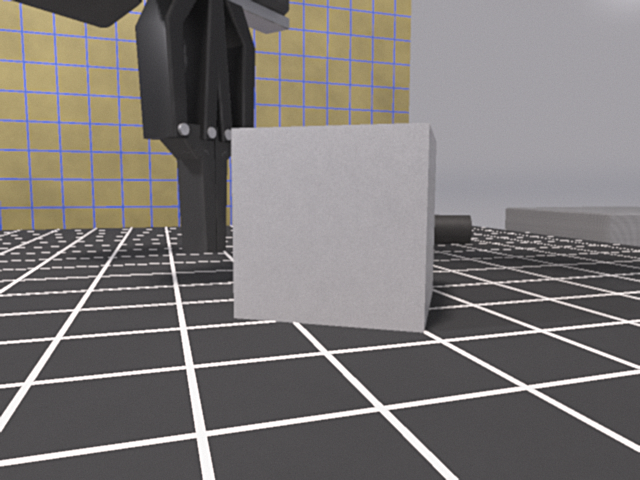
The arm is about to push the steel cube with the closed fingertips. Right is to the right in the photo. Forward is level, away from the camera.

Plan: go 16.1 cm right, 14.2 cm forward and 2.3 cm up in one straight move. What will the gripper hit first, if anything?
Nothing
